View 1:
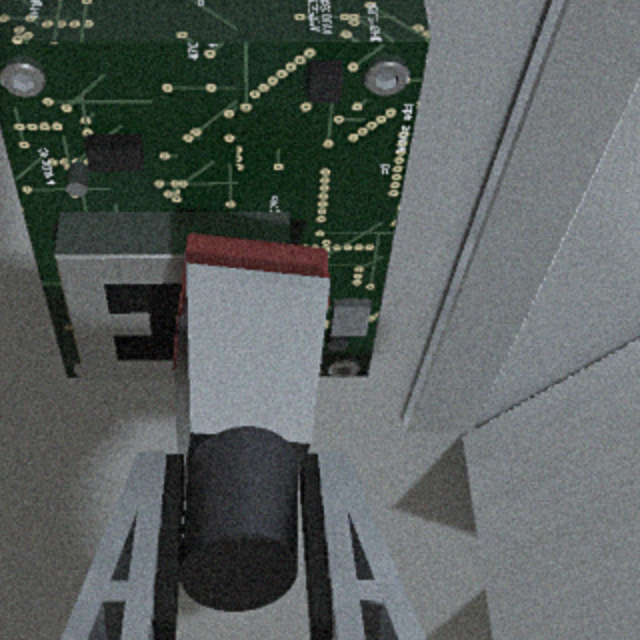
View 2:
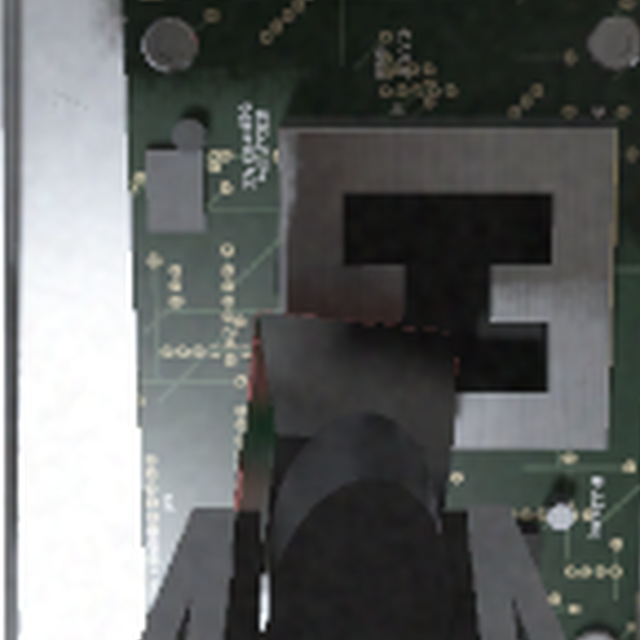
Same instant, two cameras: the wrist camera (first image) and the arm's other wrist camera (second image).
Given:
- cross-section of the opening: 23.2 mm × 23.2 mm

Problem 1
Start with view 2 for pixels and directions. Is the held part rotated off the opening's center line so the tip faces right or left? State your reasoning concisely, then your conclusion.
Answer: Tip at (340, 408)
30 mm back along its center line: (350, 520)
If it were straight, that would be at (338, 508)
The difference has a component of 10.4 px right
At about 10.62 px/mm, that's 10.4 / 10.62 = 1.0 mm
Its tail end leans asin(1.0 / 30) = 2° that way, so its tip points left
Answer: left
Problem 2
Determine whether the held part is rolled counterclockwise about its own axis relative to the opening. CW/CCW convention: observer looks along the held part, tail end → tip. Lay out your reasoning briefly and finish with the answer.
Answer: Across its tip, its midline runs from (250, 398) to (429, 417)
Matched to the opening, that would run from (249, 409) to (430, 406)
So it's rolled about 7° clockwise
Answer: no
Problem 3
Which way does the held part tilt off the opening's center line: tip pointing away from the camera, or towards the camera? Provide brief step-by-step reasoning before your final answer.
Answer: If it were straight, the held part would be seen about 18° from end-on
It's seen about 21° from end-on
Its tail end leans 21 - 18 = 3° away from the camera, so its tip points towards the camera
Answer: towards
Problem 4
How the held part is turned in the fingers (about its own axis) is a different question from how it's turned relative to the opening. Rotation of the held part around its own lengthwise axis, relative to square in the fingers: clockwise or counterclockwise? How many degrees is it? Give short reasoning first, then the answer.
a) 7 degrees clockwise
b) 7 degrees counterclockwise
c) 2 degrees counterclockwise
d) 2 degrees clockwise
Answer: Across its tip, its midline runs from (250, 398) to (429, 417)
Square in the fingers, that would run from (249, 409) to (430, 406)
So it's rolled about 7° clockwise
Answer: a
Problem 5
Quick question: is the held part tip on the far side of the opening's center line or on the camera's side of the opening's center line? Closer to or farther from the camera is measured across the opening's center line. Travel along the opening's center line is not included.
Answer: far side
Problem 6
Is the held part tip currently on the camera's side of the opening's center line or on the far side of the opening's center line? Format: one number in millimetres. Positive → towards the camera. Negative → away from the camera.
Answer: -11.8
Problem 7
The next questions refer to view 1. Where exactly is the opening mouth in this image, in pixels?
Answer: (178, 324)
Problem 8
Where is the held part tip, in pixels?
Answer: (249, 282)
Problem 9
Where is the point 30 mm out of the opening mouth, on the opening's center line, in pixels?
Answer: (172, 484)
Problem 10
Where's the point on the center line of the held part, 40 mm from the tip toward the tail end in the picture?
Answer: (240, 509)
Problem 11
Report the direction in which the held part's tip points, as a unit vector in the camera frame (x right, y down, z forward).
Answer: [0.03, -0.78, 0.62]
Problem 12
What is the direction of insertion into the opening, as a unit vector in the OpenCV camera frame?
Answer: [0.00, -0.81, 0.59]
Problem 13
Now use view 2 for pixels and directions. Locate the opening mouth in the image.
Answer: (447, 293)
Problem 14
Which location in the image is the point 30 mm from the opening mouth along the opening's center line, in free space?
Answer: (467, 372)
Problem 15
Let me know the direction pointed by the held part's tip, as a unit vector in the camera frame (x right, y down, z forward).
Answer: [-0.04, -0.27, 0.96]
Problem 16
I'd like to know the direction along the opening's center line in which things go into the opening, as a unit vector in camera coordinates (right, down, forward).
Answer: [0.00, -0.23, 0.97]
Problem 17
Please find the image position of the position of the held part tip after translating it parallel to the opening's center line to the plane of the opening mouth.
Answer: (340, 405)
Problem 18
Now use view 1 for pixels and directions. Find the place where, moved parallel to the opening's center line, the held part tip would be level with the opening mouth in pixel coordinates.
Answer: (249, 277)
